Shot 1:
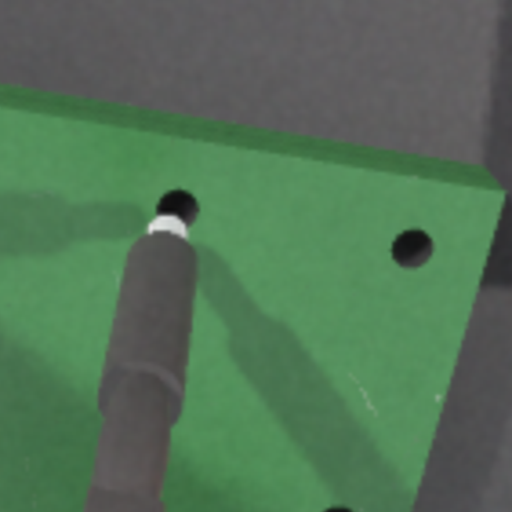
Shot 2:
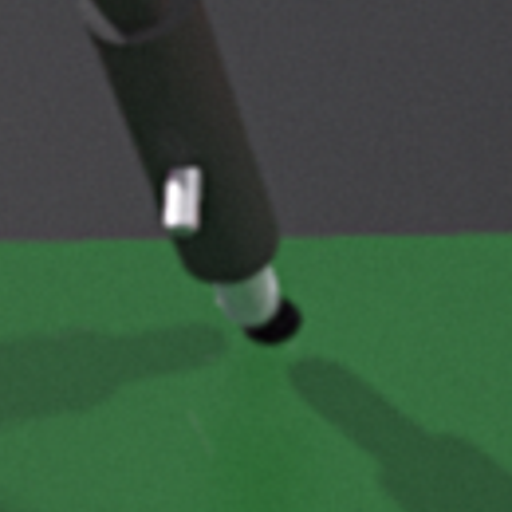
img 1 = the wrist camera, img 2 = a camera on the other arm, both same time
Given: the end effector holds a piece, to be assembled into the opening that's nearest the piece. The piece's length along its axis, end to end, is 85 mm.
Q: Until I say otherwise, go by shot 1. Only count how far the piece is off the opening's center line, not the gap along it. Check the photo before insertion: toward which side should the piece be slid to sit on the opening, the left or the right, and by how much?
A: The right, 1.5 mm
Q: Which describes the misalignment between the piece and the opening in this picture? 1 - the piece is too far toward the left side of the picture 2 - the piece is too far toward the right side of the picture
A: 1
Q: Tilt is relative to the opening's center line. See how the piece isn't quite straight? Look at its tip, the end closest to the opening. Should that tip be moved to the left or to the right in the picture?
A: Left
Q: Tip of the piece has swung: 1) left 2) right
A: 2
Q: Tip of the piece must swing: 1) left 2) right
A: 1
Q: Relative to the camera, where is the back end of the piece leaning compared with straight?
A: Away from the camera
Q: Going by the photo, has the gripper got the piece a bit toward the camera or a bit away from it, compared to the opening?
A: A bit away from the camera, 1.0 mm.
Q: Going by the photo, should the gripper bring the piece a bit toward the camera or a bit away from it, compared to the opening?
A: A bit toward the camera, 1.0 mm.
